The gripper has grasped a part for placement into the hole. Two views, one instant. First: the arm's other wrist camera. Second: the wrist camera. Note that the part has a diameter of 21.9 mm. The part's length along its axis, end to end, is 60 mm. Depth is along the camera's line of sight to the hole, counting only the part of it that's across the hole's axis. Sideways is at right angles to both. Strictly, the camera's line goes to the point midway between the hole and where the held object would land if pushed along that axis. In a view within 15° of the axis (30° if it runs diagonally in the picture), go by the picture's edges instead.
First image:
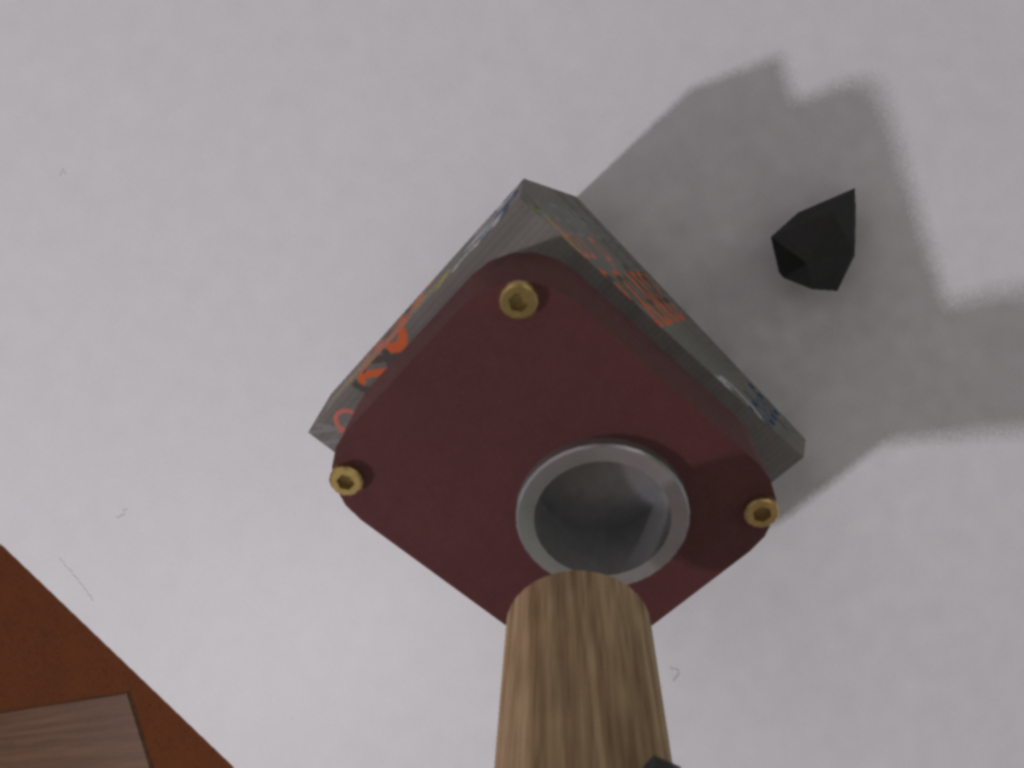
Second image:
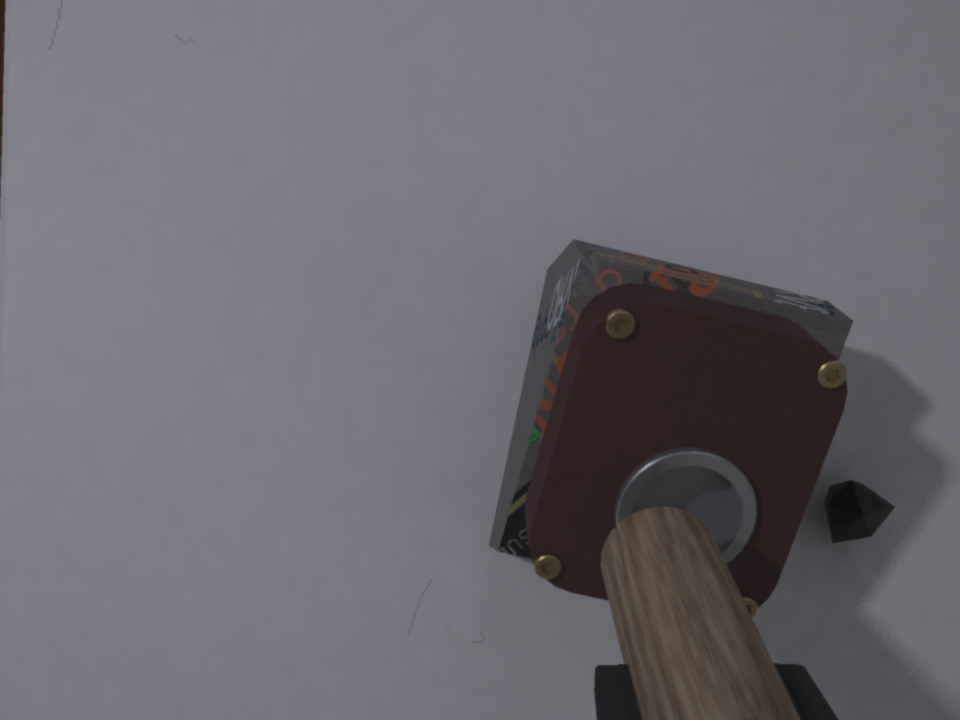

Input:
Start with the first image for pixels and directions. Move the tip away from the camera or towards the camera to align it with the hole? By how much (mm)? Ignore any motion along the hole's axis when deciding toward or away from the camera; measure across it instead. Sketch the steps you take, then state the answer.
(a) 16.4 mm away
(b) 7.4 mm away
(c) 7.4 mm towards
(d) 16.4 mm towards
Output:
The first image: tip at x=578, y=628, hole at x=602, y=520
The second image: tip at x=658, y=559, hole at x=686, y=517
Let g be the gap along the axis, d the offset away from the first image's camera, and s the offset to the right in the first image
s ≈ -4.9 mm
In the first image it looks 15.8 mm out along the axis: 0.57 g + 0.82 d + 0.03 s = 15.8
In the second image it looks -8.0 mm across the axis (right is positive): -0.99 d + 0.14 s = -8.0
Solving: g = 17.3 mm, d = 7.4 mm
=> c
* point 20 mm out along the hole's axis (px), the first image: x=609, y=601
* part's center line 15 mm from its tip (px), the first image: x=580, y=707
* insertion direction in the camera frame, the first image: [0.05, -0.42, 0.90]
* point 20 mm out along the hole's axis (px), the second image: x=708, y=566
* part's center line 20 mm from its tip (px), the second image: x=679, y=618
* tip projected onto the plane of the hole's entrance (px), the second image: x=643, y=517
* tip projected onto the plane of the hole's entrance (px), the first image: x=575, y=557

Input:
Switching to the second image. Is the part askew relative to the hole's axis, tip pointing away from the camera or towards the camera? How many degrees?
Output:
0°

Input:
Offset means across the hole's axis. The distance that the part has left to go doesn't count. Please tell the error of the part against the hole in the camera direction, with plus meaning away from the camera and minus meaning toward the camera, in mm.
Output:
-3.4 mm

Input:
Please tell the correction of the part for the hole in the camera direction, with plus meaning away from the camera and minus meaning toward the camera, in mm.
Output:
+3.4 mm
